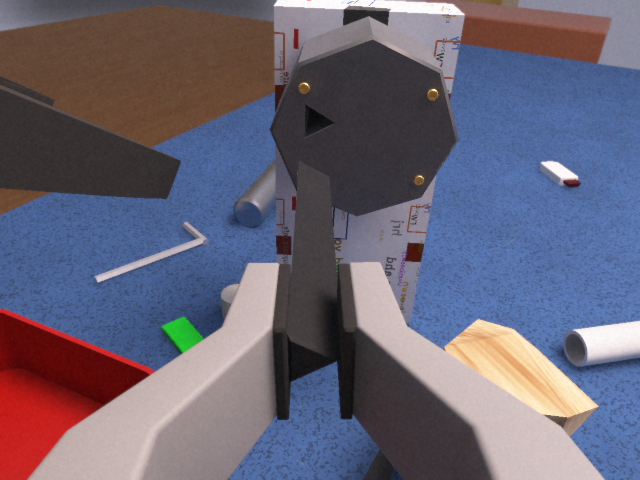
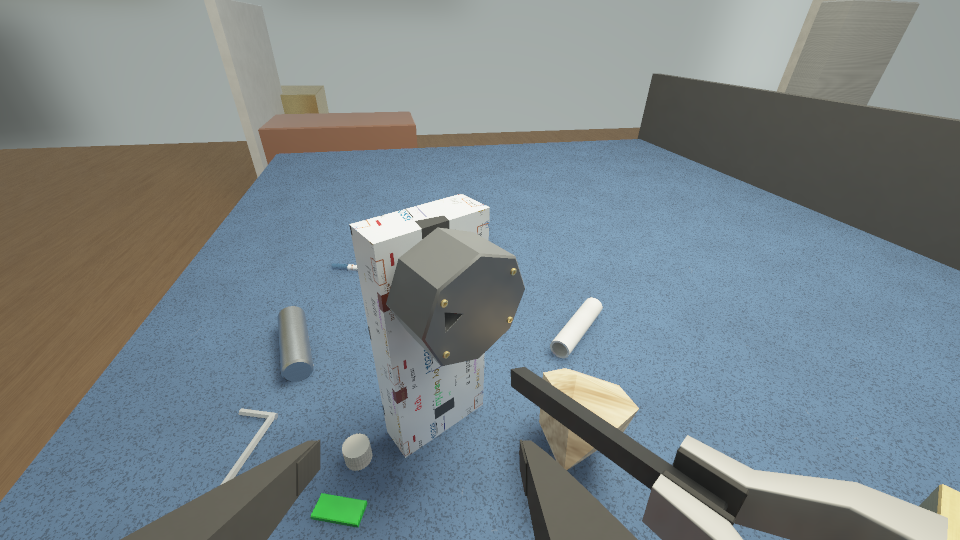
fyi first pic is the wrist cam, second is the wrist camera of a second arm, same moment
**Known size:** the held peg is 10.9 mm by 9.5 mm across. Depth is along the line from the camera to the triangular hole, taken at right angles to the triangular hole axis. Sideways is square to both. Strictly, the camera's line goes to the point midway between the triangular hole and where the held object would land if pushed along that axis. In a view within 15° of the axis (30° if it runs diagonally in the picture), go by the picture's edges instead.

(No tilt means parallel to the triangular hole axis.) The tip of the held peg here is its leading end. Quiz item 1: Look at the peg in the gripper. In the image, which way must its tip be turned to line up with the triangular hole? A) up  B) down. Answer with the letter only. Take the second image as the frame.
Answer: A
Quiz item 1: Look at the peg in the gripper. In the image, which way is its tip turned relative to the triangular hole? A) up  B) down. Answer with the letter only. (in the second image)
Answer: B
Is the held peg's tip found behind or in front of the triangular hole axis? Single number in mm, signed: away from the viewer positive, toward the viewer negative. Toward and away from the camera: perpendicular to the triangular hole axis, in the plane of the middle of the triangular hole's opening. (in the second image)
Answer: +0.7
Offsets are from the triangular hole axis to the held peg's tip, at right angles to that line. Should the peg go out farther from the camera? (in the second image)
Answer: No
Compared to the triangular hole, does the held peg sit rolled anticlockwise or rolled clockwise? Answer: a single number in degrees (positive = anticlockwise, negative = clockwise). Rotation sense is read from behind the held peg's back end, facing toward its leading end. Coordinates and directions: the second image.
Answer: +2.2
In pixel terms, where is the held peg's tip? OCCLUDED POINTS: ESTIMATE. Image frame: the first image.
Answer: (309, 176)
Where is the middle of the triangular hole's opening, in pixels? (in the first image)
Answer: (314, 122)
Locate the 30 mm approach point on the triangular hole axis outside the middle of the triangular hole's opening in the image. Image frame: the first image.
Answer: (310, 152)
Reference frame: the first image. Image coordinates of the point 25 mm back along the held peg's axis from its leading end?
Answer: (308, 209)
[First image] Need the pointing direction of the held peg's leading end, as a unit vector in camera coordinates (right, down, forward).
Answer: [-0.01, -0.48, 0.88]
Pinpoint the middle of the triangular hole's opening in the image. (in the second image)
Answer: (451, 319)
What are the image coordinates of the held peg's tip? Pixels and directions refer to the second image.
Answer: (514, 373)
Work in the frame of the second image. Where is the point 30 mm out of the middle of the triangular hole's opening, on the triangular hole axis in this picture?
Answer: (488, 351)
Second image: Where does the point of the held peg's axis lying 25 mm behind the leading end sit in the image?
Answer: (559, 405)
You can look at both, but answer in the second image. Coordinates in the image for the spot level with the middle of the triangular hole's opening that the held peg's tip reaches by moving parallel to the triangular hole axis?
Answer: (452, 320)
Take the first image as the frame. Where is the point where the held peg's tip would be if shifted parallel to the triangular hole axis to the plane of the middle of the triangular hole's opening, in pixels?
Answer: (316, 123)
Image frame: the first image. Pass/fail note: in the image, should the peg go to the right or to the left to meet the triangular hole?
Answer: To the left
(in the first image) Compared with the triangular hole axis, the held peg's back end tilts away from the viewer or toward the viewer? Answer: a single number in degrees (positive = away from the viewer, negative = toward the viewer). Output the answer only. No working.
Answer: -4.7
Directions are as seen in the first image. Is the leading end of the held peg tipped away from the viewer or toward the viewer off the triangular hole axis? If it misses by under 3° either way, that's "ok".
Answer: Away
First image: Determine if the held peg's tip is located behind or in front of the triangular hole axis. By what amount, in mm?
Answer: 0.4 mm behind
